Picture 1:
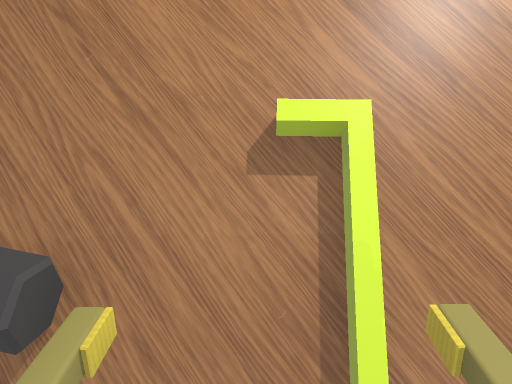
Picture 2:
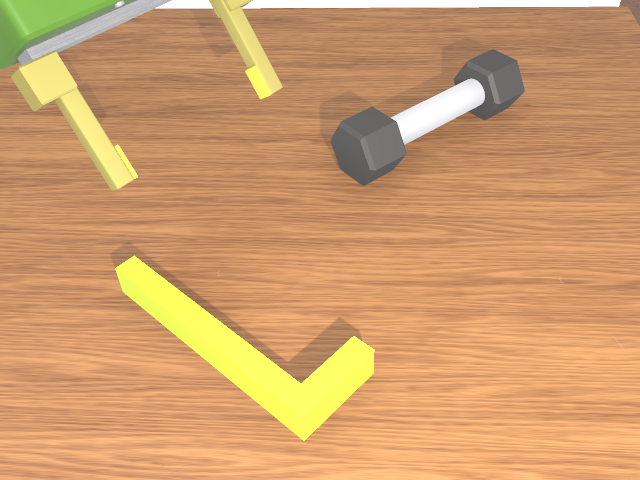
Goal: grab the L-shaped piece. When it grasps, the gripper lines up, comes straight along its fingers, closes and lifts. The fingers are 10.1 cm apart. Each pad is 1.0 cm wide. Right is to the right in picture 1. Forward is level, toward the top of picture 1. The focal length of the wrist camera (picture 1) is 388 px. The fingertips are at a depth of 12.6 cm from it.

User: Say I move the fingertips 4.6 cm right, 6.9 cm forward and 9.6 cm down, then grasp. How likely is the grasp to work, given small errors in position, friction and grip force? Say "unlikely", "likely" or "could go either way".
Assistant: likely

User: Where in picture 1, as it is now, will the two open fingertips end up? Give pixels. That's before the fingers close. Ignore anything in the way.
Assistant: (260, 197) and (426, 194)

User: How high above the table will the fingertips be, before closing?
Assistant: 1.3 cm

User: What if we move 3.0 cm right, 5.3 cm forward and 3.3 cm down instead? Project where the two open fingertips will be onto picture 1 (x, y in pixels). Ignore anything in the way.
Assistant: (221, 193) and (450, 189)

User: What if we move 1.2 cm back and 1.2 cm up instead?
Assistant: (95, 364) and (448, 363)

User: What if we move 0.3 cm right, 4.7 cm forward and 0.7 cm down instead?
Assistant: (144, 190) and (412, 185)

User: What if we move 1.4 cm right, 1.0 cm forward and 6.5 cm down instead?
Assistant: (195, 296) and (401, 294)

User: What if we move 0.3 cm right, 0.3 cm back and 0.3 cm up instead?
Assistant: (120, 331) and (440, 329)

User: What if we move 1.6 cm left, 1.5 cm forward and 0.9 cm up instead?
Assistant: (59, 271) and (379, 267)
